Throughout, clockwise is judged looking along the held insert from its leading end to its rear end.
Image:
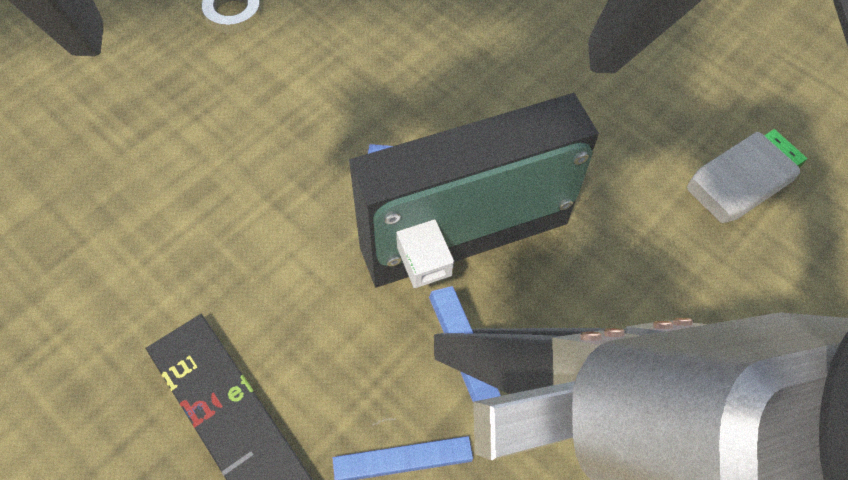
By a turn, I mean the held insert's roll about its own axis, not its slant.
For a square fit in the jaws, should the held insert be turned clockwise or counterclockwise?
counterclockwise
